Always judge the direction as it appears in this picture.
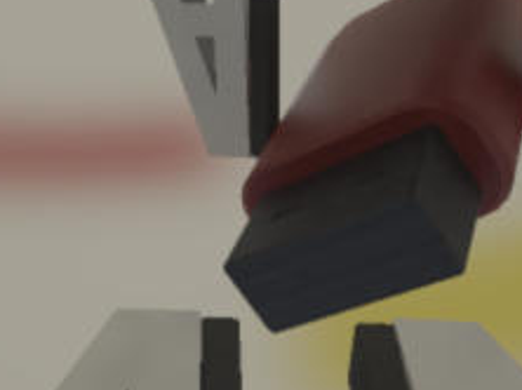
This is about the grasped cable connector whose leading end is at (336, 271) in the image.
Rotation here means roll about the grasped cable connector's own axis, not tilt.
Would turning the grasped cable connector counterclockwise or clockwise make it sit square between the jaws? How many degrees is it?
28° clockwise
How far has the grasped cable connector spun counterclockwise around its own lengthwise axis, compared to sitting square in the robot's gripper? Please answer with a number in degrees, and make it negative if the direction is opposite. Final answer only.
+28
